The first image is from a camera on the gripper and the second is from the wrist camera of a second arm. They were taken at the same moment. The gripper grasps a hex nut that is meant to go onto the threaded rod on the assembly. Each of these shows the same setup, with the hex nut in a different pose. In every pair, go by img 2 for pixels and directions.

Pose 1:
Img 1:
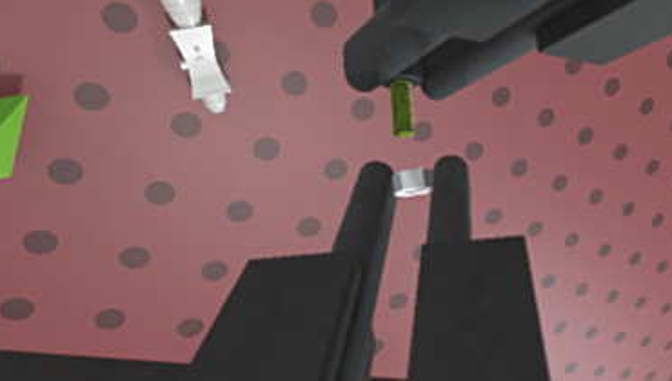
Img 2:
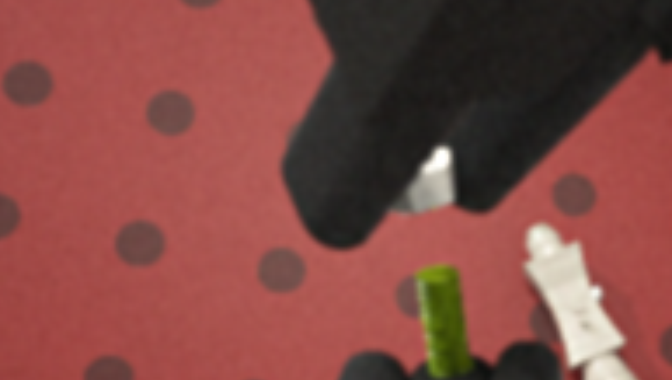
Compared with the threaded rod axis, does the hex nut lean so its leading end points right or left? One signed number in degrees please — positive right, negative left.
4

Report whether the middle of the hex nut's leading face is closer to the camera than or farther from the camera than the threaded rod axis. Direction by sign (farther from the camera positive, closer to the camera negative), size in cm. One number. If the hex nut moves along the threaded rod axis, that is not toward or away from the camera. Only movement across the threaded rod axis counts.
-0.08

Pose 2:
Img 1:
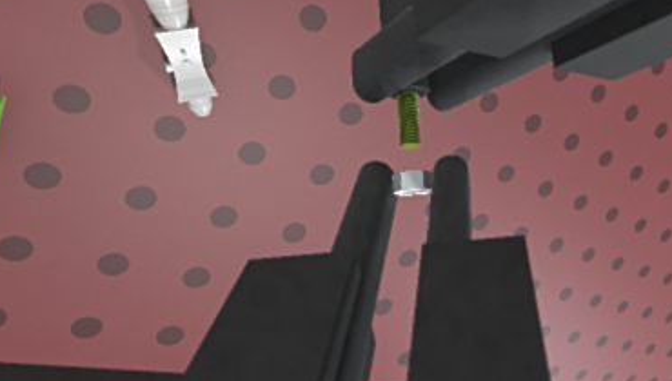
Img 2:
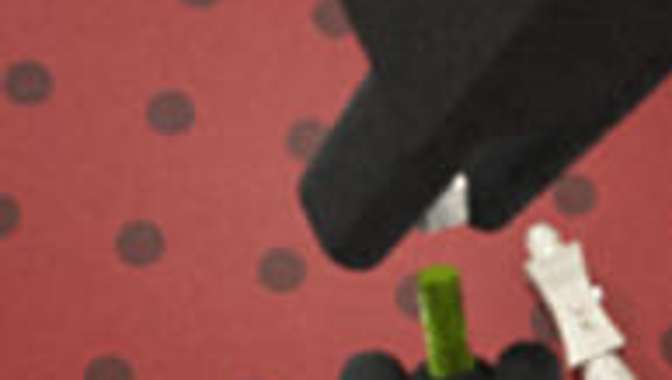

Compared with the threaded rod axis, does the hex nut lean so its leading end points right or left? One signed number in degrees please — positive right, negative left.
0

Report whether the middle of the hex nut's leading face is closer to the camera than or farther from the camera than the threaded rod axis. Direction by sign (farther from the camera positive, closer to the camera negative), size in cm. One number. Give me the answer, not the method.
0.00

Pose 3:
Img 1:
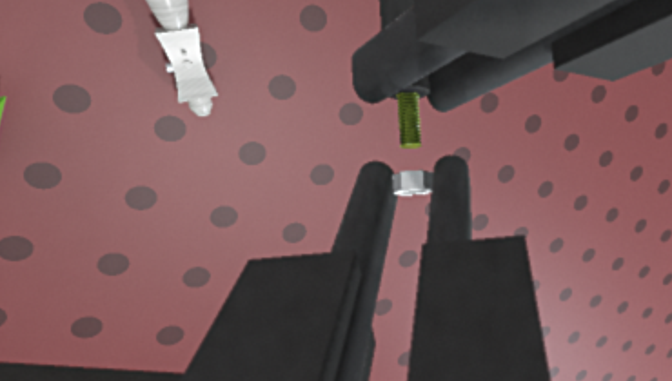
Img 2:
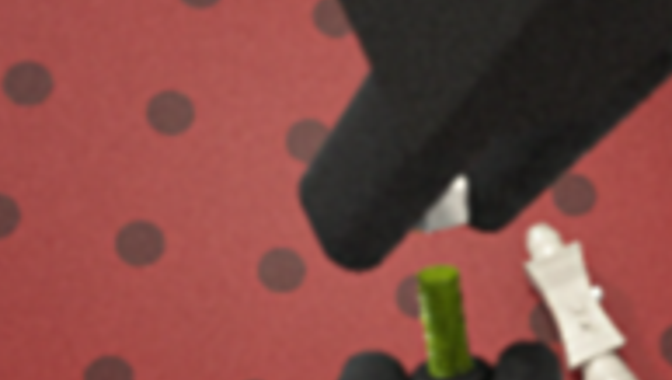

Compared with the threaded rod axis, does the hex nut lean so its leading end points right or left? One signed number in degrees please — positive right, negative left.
0

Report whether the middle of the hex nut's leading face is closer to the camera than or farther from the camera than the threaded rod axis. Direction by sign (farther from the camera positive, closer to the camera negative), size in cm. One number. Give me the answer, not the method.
0.00

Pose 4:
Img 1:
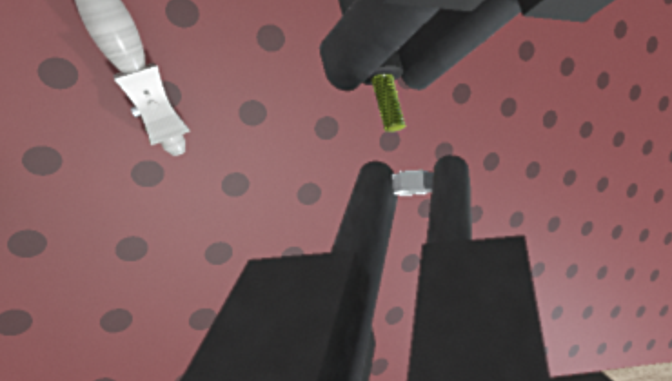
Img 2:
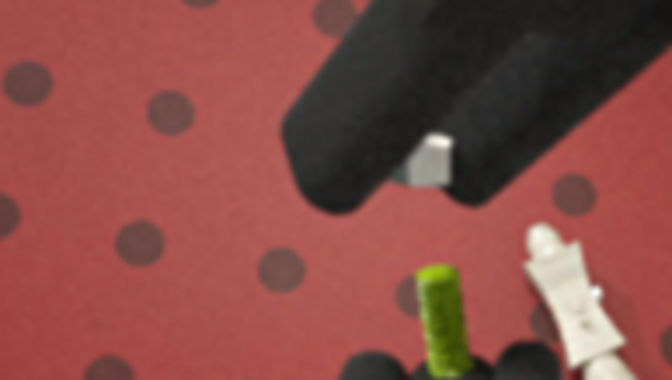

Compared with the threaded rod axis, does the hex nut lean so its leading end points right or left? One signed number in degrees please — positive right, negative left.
-9

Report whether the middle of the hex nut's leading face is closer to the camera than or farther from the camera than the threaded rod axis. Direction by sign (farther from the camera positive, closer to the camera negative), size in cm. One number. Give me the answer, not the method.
0.05
